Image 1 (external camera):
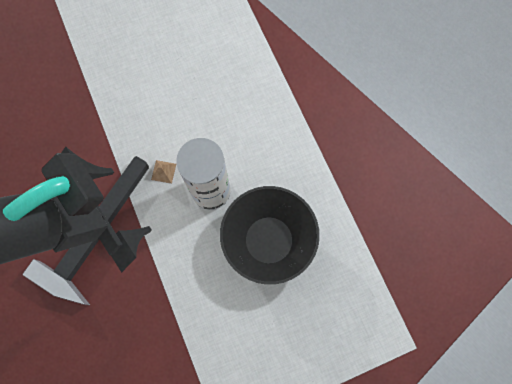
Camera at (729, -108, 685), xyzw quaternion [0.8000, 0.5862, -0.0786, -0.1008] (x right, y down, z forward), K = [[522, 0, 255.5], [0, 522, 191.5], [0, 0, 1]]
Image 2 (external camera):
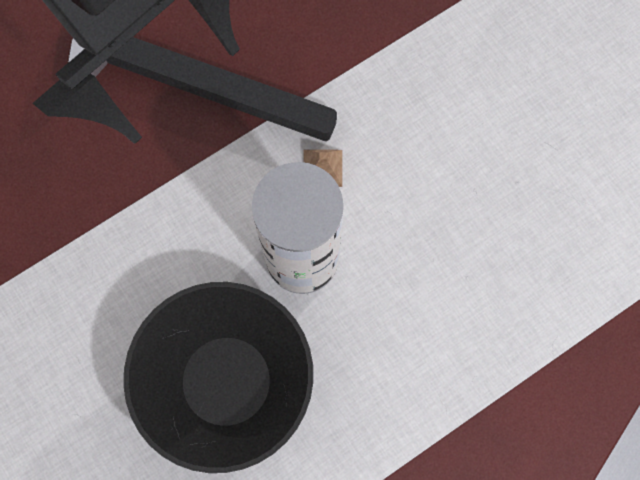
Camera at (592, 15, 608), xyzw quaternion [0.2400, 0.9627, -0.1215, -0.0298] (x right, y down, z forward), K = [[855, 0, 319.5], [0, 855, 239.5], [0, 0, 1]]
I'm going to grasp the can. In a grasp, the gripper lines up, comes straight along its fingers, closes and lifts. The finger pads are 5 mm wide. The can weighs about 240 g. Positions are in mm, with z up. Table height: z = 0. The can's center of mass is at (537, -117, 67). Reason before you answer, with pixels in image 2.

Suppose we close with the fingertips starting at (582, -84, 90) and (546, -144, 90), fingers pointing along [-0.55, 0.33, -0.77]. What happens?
Open fingertips: (259, 304) and (266, 195)
Their height above the table: 90 mm
Way in: clear.
The fingers overlap it by 10 mm from their tips.
They meet a corner or a slope.
That's too steep for friction to hold.
Answer: It slips out as the fingers close.
